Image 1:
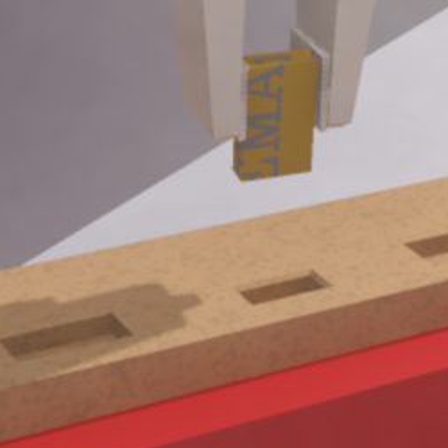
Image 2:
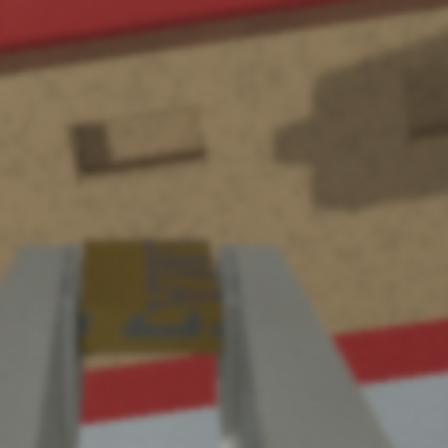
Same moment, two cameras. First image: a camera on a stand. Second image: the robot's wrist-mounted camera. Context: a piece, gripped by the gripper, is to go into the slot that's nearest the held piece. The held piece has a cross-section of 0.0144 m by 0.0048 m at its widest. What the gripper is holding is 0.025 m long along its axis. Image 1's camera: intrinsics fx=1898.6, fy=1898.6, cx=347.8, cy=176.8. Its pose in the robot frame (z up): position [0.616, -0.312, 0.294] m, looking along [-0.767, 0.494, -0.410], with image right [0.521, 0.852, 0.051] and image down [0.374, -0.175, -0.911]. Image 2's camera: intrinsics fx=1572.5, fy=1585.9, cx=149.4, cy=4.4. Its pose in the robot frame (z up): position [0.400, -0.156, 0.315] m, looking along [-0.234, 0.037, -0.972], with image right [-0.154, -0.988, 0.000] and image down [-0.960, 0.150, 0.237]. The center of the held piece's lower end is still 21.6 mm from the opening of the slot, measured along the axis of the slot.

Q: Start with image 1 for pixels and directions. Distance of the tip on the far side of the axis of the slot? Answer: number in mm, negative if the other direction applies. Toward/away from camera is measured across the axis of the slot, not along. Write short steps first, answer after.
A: Image 1: tip at (271, 172), slot at (282, 286)
Image 2: tip at (146, 258), slot at (141, 145)
Let g be the gap along the axis, d the offset away from image 1's camera, and s the offset to the right in image 1
s ≈ -2.9 mm
In image 1 it looks 21.8 mm out along the axis: 0.89 g + 0.46 d = 21.8
In image 2 it looks 12.9 mm out along the axis: 0.32 g + 0.89 d - 0.33 s = 12.9
Solving: g = 21.6 mm, d = 5.7 mm
=> 5.7

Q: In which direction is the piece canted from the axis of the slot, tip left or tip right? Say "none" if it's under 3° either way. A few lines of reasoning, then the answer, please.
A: Tip at (271, 172)
20 mm back along its center line: (276, 79)
If it were straight, that would be at (275, 74)
The difference has a component of 1.1 px right
At about 5.36 px/mm, that's 1.1 / 5.36 = 0.2 mm
Its tail end leans asin(0.2 / 20) = 1° that way, so its tip points left
=> none

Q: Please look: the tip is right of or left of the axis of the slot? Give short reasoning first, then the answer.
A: Tip at (271, 172), slot at (282, 286)
Gap along the axis ≈ 21.6 mm
Pushed straight in, it lands at (268, 272)
Its miss has a component of 15.0 px left
Scale that way ≈ 5.14 px/mm
Offset = 15.0 / 5.14 = 2.9 mm
=> left

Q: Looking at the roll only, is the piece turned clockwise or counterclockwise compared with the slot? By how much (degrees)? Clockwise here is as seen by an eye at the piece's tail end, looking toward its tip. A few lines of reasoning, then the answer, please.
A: Across its tip, its midline runs from (236, 177) to (306, 167)
Matched to the slot, that would run from (238, 180) to (304, 164)
So it's rolled about 9° clockwise
=> clockwise, 9°

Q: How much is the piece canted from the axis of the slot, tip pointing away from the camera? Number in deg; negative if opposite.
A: 6

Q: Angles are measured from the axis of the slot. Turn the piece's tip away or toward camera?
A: toward
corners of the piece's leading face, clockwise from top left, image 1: (232, 171), (302, 161), (311, 173), (240, 183)
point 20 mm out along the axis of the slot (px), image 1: (286, 192)
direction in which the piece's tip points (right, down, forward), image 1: [-0.06, 0.87, 0.50]
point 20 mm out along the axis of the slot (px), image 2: (140, 201)
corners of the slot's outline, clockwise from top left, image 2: (74, 130), (200, 111), (207, 160), (83, 179)
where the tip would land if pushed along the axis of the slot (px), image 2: (146, 192)

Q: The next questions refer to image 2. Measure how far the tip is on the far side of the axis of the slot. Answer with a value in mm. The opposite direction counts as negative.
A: 6.3
